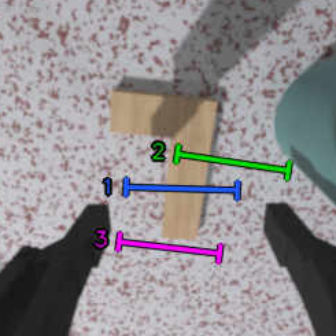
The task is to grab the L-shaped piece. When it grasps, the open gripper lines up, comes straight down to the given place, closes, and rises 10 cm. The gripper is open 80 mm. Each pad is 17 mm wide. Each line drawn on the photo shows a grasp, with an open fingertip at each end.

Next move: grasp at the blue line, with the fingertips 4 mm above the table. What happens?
It's held firmly, and lifts cleanly.
